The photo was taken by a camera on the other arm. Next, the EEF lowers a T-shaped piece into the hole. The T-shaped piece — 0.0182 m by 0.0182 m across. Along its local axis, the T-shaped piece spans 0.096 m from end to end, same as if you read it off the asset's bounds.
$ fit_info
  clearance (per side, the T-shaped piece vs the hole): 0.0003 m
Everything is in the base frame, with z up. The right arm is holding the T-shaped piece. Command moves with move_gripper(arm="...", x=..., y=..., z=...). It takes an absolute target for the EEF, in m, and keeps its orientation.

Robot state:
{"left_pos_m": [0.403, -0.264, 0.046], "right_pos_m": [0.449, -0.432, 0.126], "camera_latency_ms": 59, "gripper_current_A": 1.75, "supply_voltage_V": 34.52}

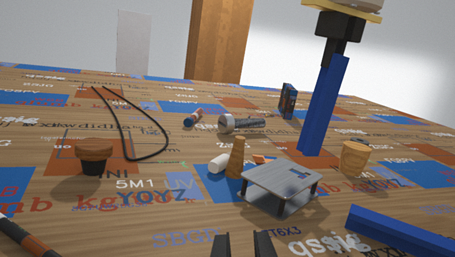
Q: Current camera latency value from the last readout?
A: 59 ms
